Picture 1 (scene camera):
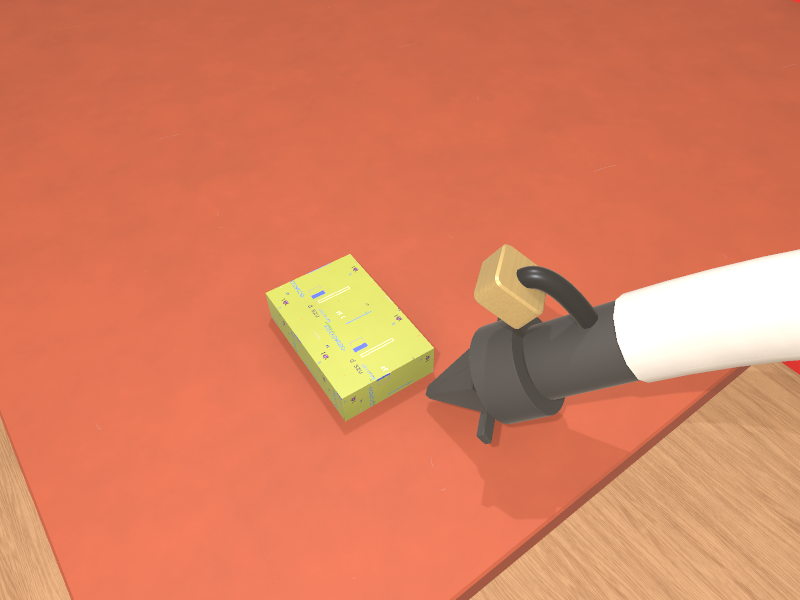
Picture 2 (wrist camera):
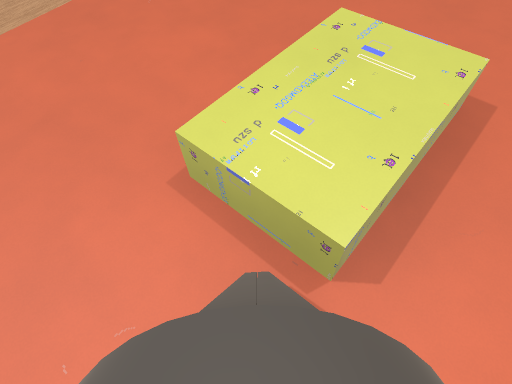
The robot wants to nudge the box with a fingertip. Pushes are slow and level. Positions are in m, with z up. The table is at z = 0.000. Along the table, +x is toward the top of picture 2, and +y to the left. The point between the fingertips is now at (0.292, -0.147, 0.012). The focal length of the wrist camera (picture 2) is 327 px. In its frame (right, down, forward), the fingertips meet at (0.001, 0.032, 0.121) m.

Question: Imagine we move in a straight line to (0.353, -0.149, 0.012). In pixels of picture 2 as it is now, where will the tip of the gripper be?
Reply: (262, 151)

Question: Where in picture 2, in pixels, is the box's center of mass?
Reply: (337, 119)

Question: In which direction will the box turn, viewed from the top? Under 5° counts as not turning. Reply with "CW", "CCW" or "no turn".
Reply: CW

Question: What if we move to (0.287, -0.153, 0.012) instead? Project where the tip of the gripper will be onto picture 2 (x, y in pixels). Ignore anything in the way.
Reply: (275, 290)

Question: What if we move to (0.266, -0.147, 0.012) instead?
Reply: (257, 353)

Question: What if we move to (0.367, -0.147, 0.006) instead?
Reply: (257, 140)

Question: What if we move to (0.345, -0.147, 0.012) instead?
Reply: (257, 165)

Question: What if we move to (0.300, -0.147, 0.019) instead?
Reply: (256, 250)
